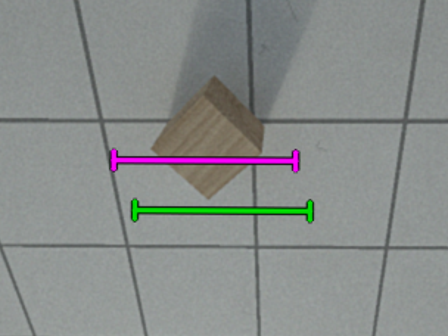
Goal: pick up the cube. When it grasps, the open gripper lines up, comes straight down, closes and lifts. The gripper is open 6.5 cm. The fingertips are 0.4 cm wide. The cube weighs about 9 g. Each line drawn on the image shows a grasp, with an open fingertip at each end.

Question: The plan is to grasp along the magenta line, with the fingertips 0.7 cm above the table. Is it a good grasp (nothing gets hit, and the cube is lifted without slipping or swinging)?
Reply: No
